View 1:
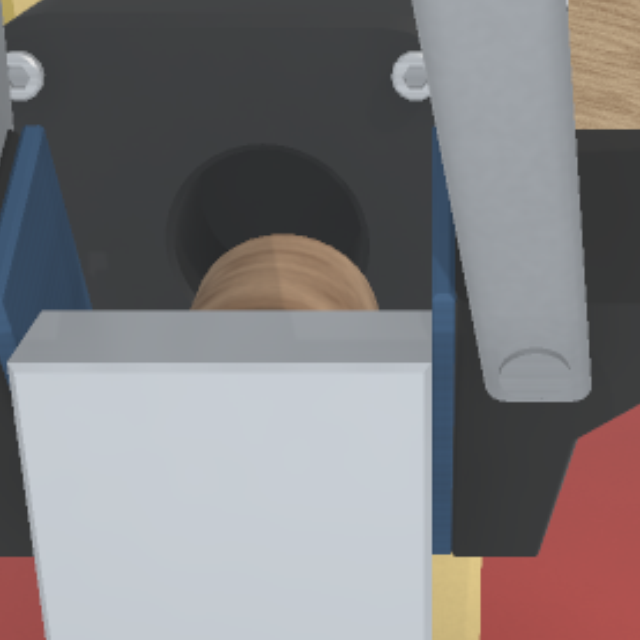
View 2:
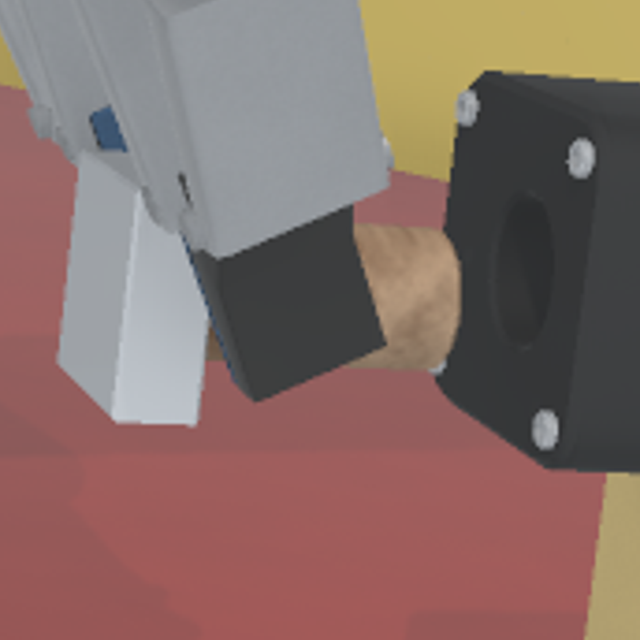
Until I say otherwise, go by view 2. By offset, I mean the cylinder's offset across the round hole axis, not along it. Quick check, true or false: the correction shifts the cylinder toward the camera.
False
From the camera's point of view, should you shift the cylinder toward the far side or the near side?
The far side
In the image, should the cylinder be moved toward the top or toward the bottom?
Top
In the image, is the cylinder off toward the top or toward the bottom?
Bottom
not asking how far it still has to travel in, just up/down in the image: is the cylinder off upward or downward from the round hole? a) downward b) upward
a
